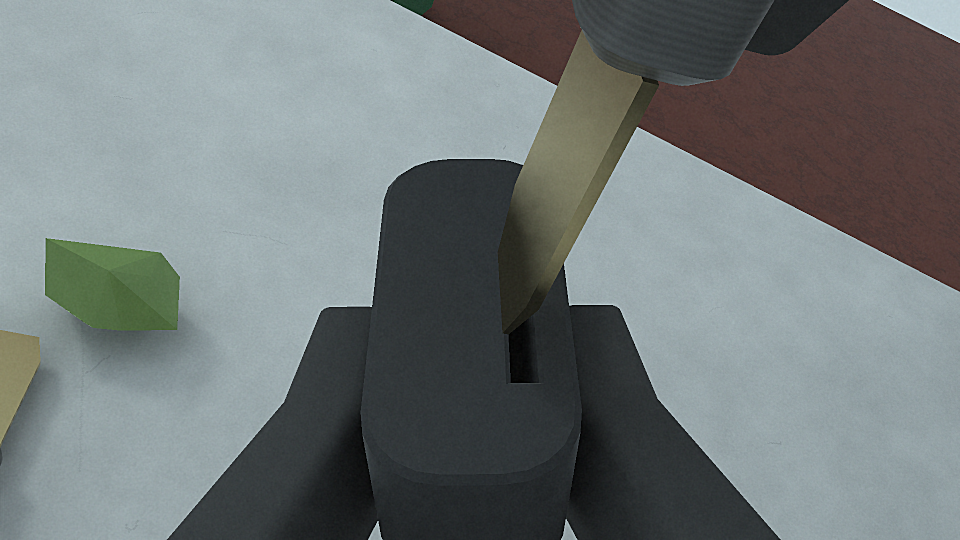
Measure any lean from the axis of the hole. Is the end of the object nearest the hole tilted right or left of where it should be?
left
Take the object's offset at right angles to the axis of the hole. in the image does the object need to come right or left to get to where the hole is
right
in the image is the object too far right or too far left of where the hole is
too far left
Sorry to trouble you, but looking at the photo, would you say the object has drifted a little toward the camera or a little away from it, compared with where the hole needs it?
toward
